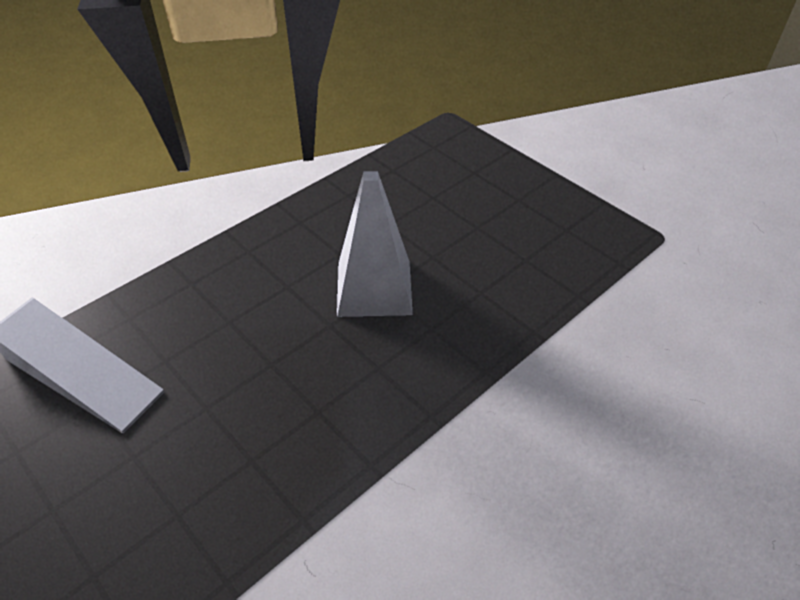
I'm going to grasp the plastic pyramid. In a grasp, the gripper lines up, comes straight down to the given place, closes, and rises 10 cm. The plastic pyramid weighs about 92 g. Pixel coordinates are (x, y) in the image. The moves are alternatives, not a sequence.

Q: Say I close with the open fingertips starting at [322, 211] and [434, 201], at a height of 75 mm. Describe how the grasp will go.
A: It's held firmly, and lifts cleanly.

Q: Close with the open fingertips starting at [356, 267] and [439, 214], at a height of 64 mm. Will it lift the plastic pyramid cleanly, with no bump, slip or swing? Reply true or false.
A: false

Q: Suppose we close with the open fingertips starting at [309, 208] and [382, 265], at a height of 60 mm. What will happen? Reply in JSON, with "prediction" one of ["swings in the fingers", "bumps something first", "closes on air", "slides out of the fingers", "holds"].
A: {"prediction": "slides out of the fingers"}

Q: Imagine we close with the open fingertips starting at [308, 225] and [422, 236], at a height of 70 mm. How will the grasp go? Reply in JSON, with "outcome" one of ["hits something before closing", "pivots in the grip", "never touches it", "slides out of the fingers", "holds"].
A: {"outcome": "slides out of the fingers"}

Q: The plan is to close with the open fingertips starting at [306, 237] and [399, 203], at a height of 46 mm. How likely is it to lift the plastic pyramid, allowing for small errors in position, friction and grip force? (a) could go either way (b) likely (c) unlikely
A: c

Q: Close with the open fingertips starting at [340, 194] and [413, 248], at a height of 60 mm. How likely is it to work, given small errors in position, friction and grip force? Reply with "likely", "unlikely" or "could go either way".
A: could go either way
